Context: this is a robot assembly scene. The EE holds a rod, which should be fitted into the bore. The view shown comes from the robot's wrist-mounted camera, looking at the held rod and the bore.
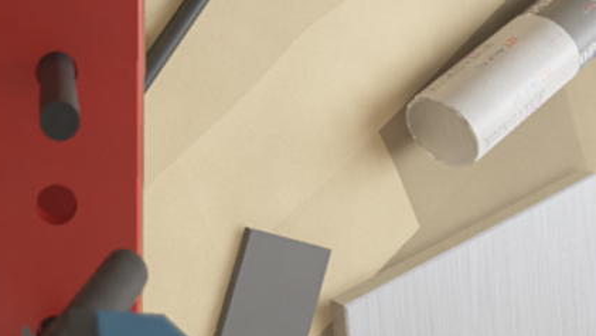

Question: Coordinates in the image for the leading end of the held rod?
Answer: (125, 271)
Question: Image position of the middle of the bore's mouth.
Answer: (56, 204)
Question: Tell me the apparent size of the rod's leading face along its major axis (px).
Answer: 49 px
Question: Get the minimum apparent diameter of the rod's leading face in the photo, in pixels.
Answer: 42 px
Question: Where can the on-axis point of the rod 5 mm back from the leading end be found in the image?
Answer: (112, 289)
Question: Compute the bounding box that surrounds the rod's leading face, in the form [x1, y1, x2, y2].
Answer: [103, 248, 148, 294]
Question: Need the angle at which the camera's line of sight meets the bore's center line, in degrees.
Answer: 19°
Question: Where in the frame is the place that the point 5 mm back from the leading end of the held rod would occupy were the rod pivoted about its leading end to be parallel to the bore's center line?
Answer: (129, 291)
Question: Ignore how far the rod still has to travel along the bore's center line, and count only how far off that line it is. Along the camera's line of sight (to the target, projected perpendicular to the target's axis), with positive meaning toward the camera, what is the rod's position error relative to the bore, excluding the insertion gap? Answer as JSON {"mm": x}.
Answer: {"mm": 7.0}
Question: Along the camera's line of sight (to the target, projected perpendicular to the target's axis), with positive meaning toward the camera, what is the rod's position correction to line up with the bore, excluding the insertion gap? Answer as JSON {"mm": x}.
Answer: {"mm": -7.0}
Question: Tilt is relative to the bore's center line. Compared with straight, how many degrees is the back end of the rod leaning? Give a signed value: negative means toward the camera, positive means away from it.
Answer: -3°
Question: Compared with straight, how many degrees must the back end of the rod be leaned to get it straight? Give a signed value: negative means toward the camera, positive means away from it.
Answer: +3°
